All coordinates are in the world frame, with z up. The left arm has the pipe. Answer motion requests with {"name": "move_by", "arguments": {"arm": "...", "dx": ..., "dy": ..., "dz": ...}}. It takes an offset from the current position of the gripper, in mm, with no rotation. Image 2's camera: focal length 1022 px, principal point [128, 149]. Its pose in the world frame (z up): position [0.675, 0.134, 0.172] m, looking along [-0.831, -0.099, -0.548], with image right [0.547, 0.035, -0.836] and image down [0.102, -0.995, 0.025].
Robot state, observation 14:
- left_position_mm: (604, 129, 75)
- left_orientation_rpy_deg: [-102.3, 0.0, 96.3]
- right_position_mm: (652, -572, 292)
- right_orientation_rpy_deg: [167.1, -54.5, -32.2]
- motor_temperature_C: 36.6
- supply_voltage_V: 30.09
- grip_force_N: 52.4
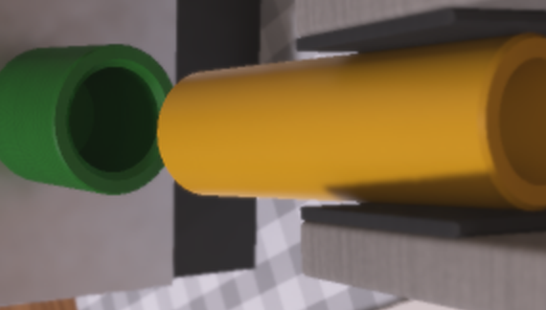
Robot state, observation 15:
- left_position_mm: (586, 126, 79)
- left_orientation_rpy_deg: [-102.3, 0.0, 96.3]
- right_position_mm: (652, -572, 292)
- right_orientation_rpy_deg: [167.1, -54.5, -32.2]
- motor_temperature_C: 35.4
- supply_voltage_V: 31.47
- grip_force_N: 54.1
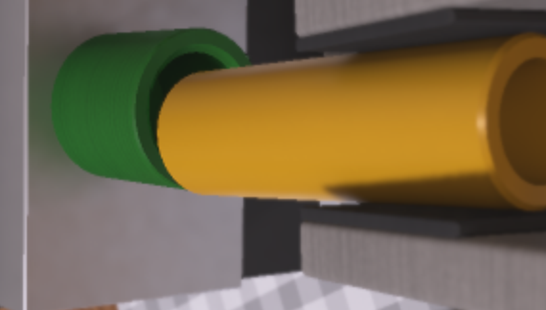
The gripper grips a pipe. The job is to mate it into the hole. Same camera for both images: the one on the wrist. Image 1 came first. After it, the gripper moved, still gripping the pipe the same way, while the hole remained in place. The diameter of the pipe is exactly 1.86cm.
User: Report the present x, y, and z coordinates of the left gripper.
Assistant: (586, 126, 79)
